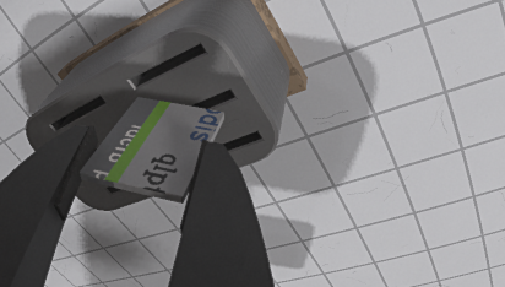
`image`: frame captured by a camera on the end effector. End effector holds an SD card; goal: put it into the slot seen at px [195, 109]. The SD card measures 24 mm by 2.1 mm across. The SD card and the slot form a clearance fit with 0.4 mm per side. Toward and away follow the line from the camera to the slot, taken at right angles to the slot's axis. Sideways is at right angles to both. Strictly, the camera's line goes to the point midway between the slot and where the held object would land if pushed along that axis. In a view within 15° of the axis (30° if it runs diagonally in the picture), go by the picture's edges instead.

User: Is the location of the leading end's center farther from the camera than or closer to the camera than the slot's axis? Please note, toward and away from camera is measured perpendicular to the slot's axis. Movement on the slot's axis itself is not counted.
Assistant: Closer
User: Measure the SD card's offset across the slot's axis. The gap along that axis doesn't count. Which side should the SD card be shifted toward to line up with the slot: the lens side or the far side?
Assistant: the far side
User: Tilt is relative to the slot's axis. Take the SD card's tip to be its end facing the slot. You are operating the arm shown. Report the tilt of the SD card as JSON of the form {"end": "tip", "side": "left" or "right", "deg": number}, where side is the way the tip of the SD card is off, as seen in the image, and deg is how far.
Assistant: {"end": "tip", "side": "right", "deg": 3.6}
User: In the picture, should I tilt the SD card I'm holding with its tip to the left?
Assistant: Yes
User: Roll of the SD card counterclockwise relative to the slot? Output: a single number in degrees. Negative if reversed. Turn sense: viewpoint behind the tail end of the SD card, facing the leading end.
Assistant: -33.8
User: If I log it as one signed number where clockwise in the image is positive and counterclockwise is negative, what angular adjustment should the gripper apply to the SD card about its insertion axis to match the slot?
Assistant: -33.8°
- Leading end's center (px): (180, 107)
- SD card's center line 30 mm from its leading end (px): (132, 182)
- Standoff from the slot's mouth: 0.0084 m
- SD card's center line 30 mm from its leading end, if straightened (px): (140, 185)
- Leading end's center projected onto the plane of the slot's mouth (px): (188, 90)
